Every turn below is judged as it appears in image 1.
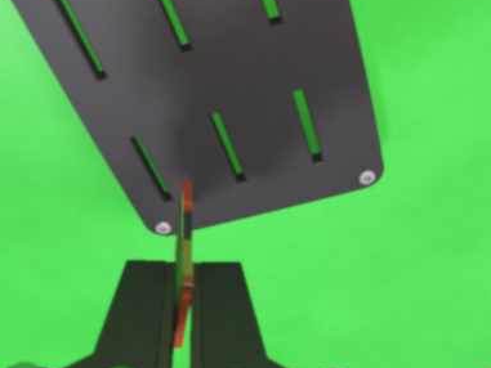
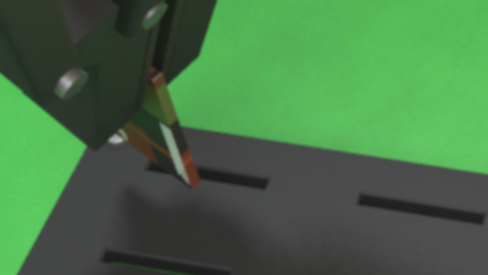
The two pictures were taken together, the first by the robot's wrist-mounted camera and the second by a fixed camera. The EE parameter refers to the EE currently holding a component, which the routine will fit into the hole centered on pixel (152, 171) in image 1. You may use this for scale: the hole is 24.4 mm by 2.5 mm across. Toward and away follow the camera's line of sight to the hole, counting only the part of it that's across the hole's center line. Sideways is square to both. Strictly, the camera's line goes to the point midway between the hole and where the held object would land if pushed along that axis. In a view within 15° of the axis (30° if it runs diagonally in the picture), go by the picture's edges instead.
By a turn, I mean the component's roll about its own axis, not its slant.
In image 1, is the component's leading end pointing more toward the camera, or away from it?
Away
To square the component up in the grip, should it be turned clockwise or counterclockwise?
Counterclockwise
